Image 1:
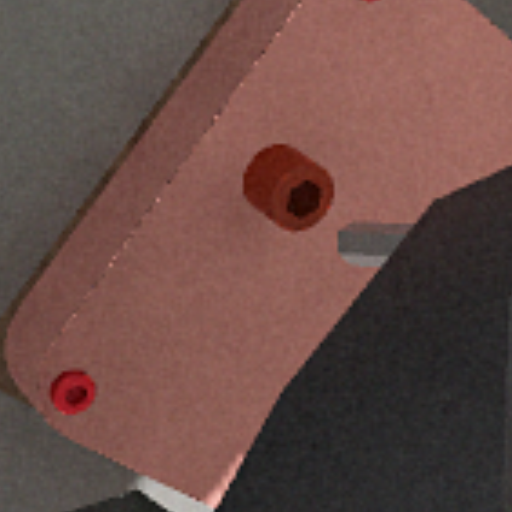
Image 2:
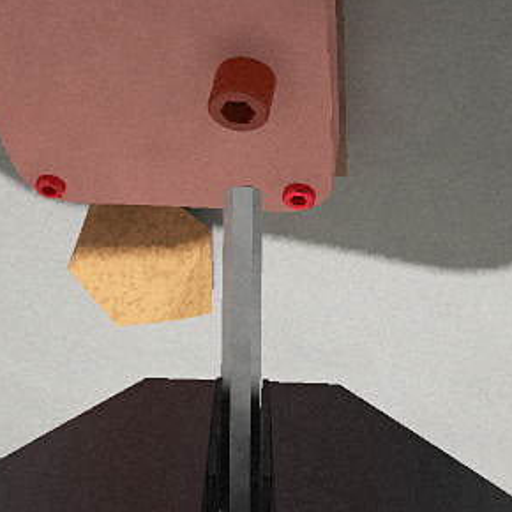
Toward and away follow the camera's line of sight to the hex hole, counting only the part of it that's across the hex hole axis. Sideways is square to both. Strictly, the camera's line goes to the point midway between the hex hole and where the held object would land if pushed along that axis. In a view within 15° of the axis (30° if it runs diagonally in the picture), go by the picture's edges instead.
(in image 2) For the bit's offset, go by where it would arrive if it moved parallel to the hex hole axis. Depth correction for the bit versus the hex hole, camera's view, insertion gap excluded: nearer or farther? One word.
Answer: farther

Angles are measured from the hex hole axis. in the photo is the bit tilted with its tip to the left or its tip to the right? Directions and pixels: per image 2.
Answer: left

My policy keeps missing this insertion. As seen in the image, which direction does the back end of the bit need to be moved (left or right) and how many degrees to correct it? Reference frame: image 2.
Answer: Left, 11 degrees

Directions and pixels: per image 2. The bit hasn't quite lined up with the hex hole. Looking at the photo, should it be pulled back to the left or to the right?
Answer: It should be pulled back to the left.

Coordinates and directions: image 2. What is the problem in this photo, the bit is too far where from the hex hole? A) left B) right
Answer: B

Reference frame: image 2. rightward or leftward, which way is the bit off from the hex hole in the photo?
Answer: rightward

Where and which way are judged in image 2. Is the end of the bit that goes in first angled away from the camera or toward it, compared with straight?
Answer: toward

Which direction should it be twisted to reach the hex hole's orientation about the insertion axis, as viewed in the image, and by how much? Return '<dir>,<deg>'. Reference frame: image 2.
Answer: counterclockwise,7
